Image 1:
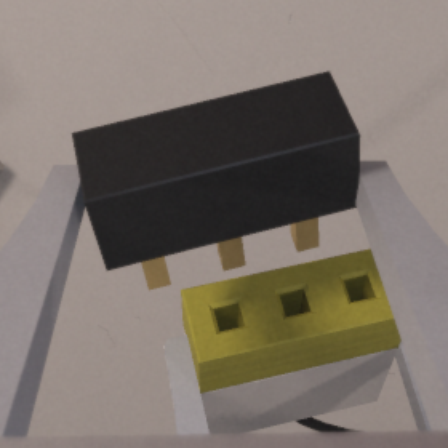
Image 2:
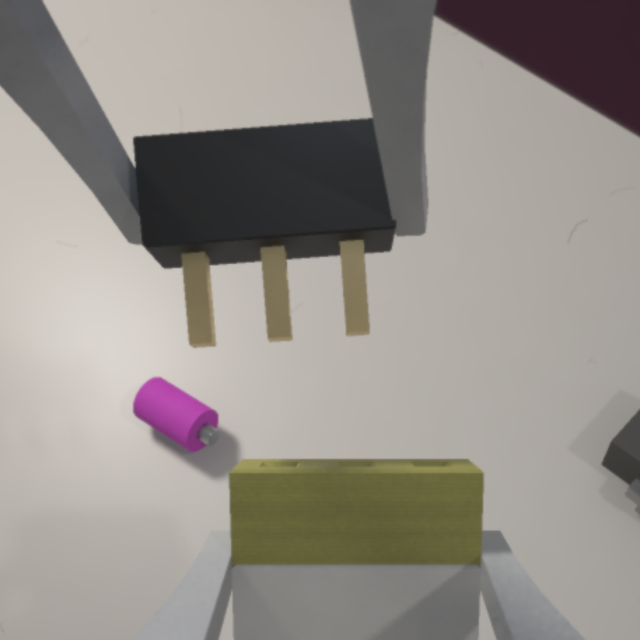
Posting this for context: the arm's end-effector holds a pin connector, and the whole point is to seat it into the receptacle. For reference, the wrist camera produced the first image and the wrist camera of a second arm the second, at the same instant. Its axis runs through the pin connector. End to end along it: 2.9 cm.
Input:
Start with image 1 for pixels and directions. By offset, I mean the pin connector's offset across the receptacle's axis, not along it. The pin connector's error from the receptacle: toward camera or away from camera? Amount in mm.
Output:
Toward camera, 3.6 mm.
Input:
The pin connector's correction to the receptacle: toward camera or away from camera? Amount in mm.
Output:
Away from camera, 3.6 mm.
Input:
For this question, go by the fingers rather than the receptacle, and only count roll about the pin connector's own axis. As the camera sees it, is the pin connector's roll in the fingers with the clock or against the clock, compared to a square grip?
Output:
against the clock
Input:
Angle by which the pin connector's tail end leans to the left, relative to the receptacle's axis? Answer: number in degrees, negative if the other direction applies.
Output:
+7
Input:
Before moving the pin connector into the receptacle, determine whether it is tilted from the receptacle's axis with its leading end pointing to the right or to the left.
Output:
Right
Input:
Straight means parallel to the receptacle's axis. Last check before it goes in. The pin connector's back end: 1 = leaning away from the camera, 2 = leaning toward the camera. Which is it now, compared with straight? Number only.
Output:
1
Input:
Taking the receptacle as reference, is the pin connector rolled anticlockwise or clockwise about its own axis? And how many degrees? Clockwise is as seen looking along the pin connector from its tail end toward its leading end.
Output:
0°
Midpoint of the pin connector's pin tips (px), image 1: (231, 259)
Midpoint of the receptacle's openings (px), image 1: (295, 300)
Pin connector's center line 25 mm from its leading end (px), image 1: (215, 154)
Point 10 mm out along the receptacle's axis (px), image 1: (299, 274)
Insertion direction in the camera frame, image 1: [0.00, 0.57, 0.82]
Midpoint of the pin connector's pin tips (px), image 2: (280, 339)
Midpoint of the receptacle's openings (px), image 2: (355, 464)
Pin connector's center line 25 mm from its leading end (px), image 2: (267, 173)
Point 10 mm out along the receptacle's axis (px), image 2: (356, 400)
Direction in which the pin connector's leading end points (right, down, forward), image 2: [0.07, 1.00, 0.06]
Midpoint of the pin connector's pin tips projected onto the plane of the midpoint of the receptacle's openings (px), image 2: (282, 463)
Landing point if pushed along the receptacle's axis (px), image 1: (230, 313)
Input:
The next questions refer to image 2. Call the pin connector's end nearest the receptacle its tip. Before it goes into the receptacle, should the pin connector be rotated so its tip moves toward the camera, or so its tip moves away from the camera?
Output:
It should be rotated so its tip moves away from the camera.
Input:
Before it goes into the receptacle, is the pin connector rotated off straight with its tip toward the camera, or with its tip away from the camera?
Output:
It's rotated with its tip toward the camera.
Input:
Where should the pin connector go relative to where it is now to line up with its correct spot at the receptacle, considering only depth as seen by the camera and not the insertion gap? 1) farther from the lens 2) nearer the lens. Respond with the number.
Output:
2
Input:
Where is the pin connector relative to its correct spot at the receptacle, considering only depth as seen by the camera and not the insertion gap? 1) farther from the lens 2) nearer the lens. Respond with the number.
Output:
1
